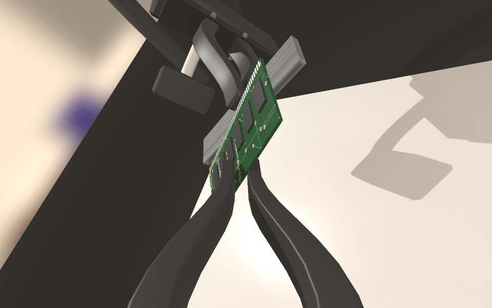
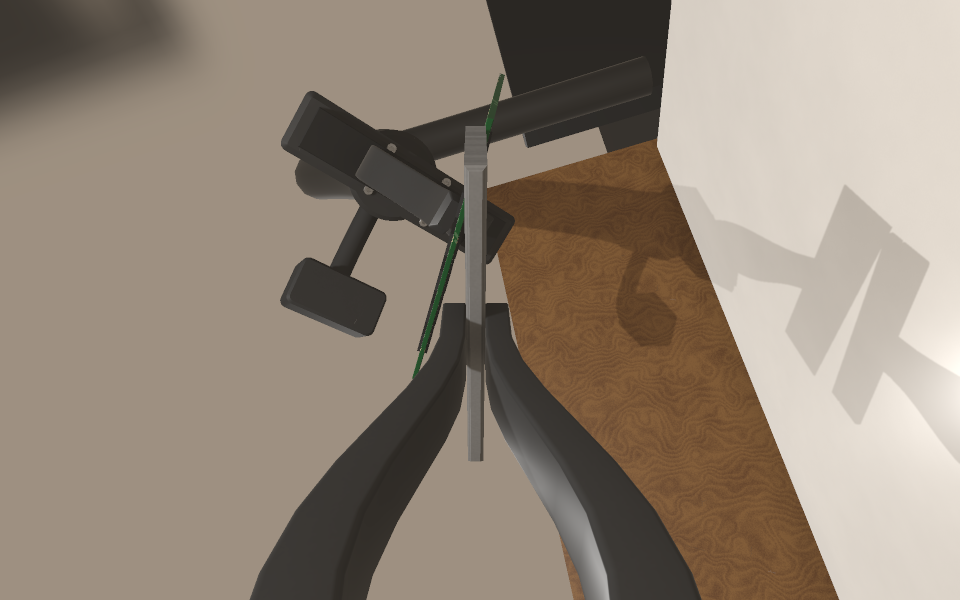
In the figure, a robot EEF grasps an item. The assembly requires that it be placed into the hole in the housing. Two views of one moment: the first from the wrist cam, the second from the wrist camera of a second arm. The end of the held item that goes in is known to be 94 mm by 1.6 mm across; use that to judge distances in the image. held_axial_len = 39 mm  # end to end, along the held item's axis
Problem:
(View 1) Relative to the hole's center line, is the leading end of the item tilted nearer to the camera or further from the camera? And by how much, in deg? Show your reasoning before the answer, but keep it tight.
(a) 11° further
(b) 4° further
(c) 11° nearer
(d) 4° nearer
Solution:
If it were straight, the item would be seen about 45° from end-on
It's seen about 49° from end-on
Its back end leans 49 - 45 = 4° further from the camera, so its leading end points nearer to the camera
Final answer: d
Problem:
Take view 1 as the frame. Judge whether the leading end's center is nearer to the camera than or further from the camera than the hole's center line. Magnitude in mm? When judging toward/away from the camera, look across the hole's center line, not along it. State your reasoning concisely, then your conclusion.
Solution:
View 1: leading end at (230, 125), hole at (246, 122)
View 2: leading end at (445, 272), hole at (475, 290)
Let g be the gap along the axis, d the offset away from view 1's camera, and s the offset to the right in view 1
s ≈ -9.5 mm
In view 1 it looks 0.6 mm out along the axis: 0.71 g + 0.71 d + 0.03 s = 0.6
In view 2 it looks -8.8 mm across the axis (right is positive): 0.61 d + 0.79 s = -8.8
Solving: g = 3.4 mm, d = -2.1 mm
Final answer: 2.1 mm nearer
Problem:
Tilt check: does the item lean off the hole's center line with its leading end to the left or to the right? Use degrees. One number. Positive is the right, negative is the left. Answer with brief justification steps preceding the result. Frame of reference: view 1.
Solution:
Leading end at (230, 125)
30 mm back along its center line: (237, 168)
If it were straight, that would be at (232, 166)
The difference has a component of 5.0 px to the right
At about 1.92 px/mm, that's 5.0 / 1.92 = 2.6 mm
Its back end leans asin(2.6 / 30) = 5° that way, so its leading end points to the left
Final answer: -5
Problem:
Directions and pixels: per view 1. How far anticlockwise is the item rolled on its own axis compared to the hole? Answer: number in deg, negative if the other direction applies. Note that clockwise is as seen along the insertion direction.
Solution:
15
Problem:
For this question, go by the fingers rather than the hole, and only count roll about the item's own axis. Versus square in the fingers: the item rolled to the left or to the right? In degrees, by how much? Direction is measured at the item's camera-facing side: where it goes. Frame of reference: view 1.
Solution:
21° right
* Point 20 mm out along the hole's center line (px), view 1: (248, 147)
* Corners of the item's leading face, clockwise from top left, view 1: (257, 61), (260, 62), (211, 167), (209, 167)
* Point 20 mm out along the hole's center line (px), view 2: (475, 253)
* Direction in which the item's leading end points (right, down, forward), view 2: [-0.11, 0.60, -0.79]
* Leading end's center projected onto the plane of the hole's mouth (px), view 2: (445, 279)
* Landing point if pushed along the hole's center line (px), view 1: (229, 121)
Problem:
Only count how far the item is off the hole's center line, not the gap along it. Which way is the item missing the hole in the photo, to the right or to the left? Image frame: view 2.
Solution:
It's missing it to the left.
